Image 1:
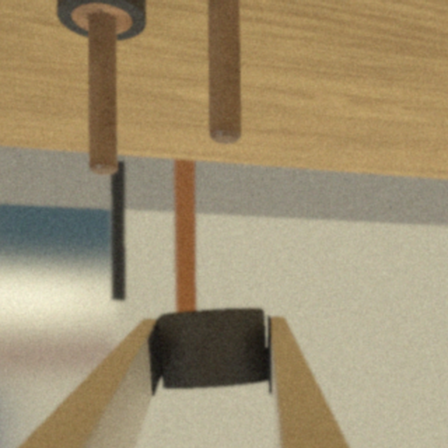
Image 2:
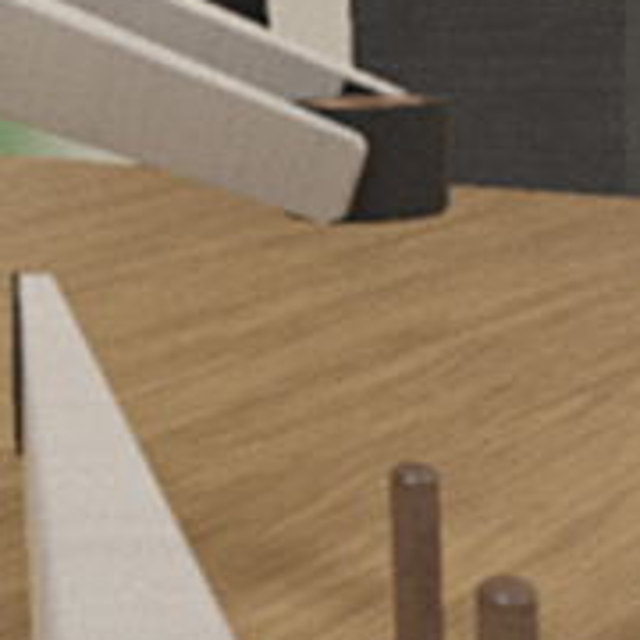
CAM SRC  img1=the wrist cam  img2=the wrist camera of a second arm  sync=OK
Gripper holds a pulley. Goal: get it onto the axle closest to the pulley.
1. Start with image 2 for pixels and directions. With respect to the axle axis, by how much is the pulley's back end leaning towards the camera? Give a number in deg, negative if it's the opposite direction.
-2

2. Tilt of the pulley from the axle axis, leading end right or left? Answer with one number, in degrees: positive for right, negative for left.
-2
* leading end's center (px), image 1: (211, 311)
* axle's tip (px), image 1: (225, 139)
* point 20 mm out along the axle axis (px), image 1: (226, 211)
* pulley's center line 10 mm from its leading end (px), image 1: (214, 349)
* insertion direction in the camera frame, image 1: [-0.01, -1.00, 0.03]
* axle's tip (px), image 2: (413, 468)
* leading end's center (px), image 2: (365, 212)
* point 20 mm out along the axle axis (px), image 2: (410, 362)
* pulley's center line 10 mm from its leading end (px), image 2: (365, 154)
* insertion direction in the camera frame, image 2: [0.10, 0.97, 0.24]
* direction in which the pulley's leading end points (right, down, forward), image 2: [0.05, 0.98, 0.21]
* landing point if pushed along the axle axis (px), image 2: (375, 471)
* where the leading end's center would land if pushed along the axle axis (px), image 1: (209, 132)

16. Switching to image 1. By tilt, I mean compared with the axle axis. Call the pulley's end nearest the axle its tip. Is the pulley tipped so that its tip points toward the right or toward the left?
Its tip points toward the left.
